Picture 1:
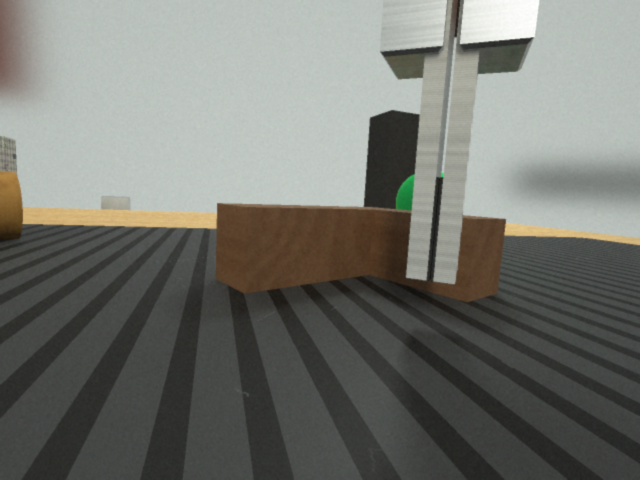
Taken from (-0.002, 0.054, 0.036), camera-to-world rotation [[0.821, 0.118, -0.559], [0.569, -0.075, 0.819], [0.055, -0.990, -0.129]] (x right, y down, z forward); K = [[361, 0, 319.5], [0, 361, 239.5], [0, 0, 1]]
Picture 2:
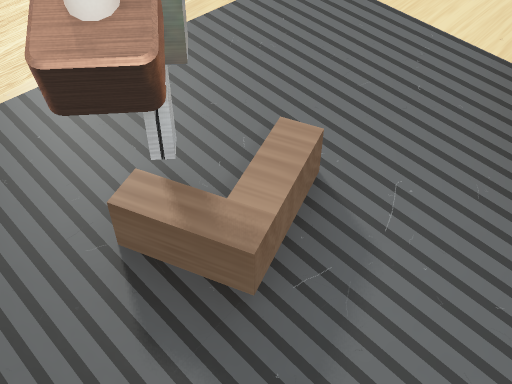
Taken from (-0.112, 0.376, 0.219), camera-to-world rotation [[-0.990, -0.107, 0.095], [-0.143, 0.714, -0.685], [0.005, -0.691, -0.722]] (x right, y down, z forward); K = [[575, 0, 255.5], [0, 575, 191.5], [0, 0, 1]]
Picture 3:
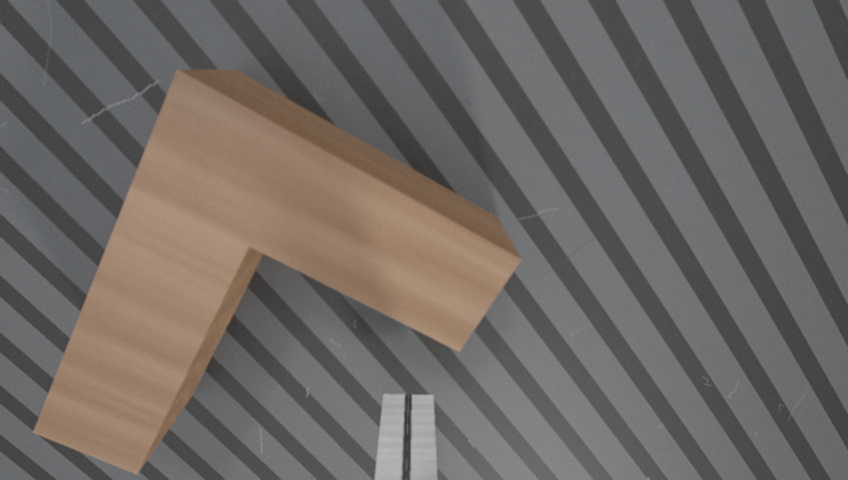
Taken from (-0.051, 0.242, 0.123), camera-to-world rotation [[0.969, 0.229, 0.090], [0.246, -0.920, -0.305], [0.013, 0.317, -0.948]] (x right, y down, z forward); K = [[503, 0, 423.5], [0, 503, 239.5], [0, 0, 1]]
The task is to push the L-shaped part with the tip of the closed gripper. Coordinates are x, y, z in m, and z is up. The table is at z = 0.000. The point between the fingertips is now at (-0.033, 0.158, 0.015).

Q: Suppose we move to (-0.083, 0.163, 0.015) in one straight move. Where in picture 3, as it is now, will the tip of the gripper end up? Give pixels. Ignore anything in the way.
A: (213, 365)

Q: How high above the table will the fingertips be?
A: 0.015 m

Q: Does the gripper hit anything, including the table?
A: Yes
